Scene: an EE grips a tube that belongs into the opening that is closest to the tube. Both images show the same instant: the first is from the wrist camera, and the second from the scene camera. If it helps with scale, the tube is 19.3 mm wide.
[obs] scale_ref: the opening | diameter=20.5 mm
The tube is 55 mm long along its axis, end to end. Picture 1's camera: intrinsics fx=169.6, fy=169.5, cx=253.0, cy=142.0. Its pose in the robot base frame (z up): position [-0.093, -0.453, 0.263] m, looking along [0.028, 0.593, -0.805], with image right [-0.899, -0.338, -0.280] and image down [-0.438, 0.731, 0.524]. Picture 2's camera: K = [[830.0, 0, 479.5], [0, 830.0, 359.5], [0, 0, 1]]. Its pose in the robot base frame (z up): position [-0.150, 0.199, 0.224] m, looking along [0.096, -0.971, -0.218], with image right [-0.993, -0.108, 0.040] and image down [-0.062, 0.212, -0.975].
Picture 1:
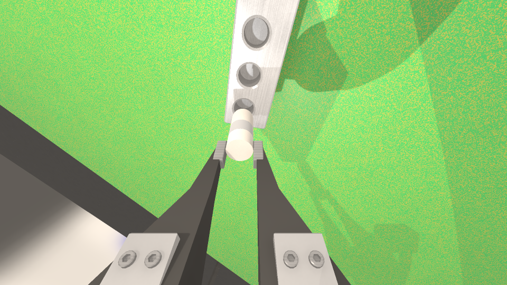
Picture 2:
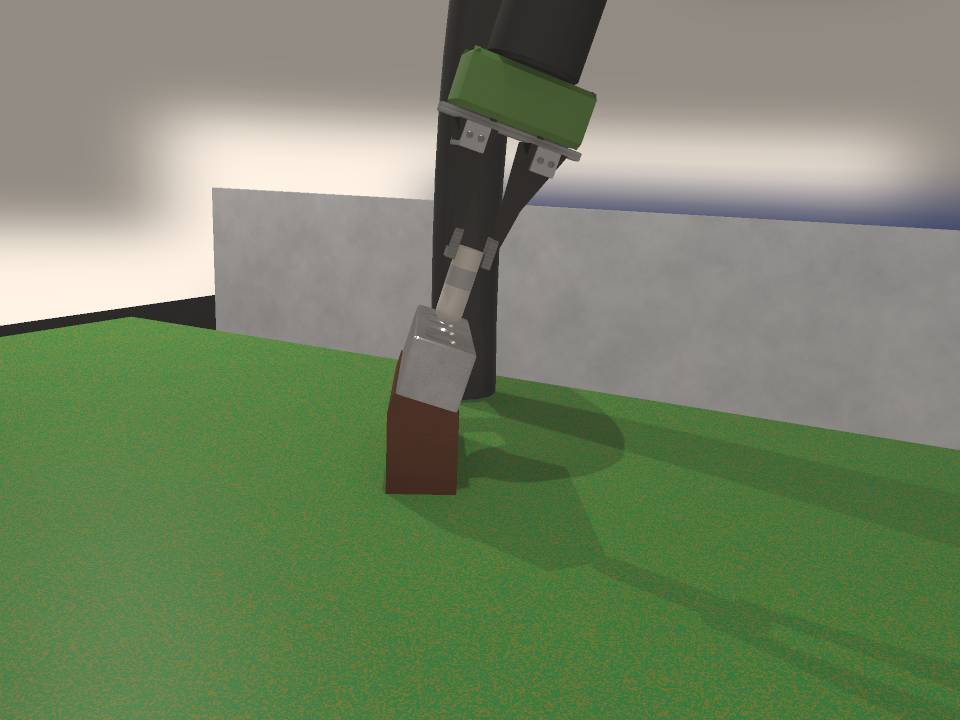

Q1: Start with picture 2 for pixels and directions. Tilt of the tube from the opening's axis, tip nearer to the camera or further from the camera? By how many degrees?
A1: 0°

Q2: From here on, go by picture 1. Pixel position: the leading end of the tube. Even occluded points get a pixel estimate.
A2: (243, 114)

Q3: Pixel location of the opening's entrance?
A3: (243, 109)

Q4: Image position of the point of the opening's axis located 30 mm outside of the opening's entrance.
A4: (242, 124)

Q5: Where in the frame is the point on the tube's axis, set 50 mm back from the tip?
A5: (239, 146)

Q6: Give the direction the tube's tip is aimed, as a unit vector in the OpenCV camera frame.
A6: [0.00, -0.59, 0.81]

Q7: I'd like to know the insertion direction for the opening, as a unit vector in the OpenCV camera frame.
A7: [0.00, -0.59, 0.81]

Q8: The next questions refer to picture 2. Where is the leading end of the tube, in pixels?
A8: (445, 323)

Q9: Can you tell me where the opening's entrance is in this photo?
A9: (440, 338)

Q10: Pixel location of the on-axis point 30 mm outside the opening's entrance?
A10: (453, 298)

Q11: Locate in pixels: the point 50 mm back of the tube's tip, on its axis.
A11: (468, 256)

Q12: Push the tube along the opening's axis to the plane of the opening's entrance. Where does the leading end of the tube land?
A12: (440, 338)

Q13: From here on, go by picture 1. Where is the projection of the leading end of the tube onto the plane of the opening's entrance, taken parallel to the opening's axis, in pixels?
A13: (243, 109)
